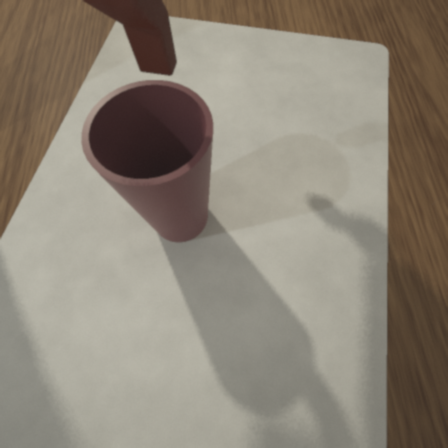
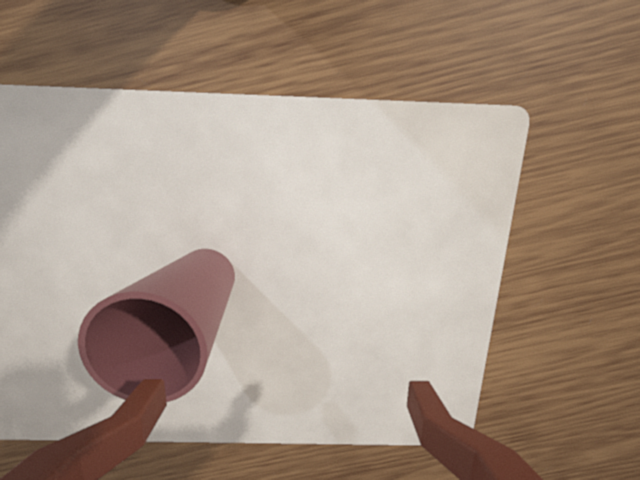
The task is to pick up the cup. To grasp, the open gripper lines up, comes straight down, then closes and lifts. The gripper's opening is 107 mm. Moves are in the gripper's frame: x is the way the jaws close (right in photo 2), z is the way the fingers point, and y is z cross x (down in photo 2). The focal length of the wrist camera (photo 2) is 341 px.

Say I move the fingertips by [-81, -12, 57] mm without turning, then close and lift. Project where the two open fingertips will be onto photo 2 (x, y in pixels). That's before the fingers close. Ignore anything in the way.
[65, 307] and [248, 309]

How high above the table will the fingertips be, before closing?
71 mm

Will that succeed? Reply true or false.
true
